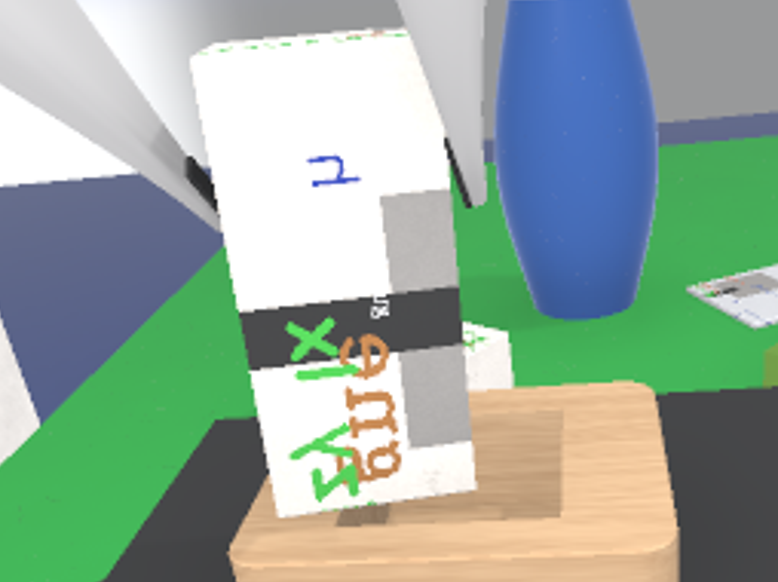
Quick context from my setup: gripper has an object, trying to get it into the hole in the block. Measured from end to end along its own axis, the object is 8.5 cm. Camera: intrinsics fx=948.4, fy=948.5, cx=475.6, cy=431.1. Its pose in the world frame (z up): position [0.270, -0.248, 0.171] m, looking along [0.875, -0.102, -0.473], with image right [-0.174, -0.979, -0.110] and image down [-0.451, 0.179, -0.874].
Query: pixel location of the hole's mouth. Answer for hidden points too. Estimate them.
(458, 463)
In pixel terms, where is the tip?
(372, 460)
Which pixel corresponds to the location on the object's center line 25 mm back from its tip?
(358, 353)
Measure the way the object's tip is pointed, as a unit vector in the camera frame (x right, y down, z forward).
[0.07, 0.90, 0.44]
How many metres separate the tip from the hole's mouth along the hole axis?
0.0017 m
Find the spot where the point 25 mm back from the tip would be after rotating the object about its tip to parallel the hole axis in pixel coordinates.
(353, 356)
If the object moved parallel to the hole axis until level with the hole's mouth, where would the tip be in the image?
(374, 467)
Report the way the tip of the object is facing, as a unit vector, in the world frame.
[-0.04, 0.04, -1.00]
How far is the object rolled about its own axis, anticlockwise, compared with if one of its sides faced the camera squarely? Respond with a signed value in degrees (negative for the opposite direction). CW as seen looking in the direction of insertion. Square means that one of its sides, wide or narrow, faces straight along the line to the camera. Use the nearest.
0
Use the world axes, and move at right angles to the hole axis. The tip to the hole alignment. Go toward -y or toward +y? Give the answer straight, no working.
-y
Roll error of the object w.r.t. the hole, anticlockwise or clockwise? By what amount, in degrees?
14° anticlockwise
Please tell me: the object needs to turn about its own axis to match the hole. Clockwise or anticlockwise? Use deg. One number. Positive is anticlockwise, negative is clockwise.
-14
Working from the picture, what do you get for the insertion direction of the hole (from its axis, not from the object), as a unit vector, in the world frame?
[0.00, 0.00, -1.00]
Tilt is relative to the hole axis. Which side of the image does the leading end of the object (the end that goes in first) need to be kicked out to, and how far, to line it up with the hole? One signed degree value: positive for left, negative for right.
-2°
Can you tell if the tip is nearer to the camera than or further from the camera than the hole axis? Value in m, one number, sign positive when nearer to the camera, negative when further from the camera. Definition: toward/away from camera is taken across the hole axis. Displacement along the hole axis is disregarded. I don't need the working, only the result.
-0.0045
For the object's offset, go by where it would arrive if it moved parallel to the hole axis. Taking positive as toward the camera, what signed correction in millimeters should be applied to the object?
+4.5 mm
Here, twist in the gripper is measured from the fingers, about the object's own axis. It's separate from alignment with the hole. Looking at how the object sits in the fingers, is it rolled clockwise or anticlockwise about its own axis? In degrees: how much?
14° anticlockwise
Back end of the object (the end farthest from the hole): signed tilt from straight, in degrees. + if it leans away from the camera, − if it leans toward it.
2°
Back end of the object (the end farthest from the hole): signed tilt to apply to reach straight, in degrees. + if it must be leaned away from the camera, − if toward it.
-2°
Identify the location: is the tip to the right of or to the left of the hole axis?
Left
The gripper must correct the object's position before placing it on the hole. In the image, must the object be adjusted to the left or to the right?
To the right
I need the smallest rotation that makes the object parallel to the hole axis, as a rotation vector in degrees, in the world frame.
[-2, -2, 0]
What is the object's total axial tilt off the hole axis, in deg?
3
